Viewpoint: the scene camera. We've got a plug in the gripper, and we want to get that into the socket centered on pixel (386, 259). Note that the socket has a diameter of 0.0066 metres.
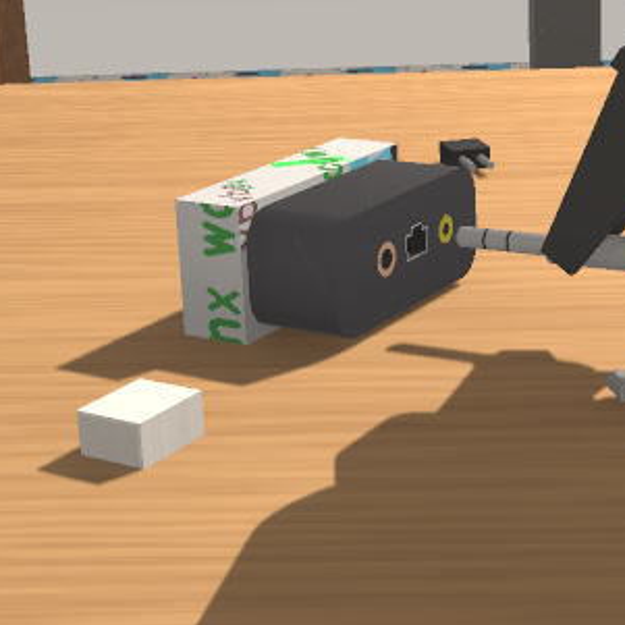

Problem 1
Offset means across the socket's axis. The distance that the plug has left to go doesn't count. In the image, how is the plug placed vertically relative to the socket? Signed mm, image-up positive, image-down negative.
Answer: +9.8 mm
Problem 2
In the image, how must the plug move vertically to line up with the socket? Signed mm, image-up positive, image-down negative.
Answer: -9.8 mm
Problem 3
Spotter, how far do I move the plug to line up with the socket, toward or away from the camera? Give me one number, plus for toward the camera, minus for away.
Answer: +9.5 mm
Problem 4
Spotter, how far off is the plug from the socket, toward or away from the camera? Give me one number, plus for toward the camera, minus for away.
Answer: -9.5 mm
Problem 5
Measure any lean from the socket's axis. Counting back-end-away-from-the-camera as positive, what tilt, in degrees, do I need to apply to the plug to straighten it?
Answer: -4 degrees
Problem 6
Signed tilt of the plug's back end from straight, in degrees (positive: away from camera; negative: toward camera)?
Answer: +4°
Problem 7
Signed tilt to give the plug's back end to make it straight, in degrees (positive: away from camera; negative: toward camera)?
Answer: -4°
